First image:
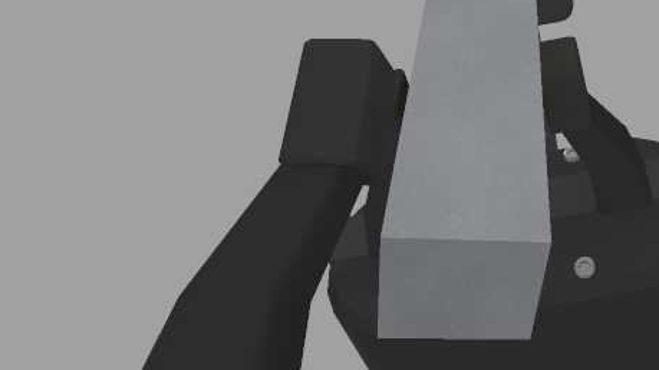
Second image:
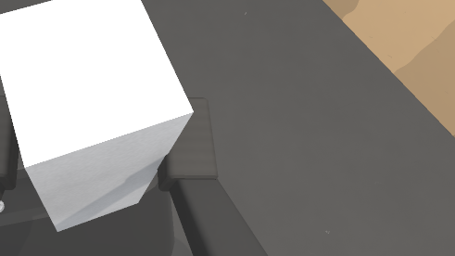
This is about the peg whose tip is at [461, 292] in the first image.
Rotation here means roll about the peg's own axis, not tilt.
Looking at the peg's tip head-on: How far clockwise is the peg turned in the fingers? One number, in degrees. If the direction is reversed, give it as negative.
+19

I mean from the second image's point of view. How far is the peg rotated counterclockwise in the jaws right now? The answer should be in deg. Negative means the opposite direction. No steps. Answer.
+19

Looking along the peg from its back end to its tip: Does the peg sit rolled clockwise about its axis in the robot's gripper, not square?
No

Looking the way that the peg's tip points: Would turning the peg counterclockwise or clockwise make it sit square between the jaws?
Clockwise

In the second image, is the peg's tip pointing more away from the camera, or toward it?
Away
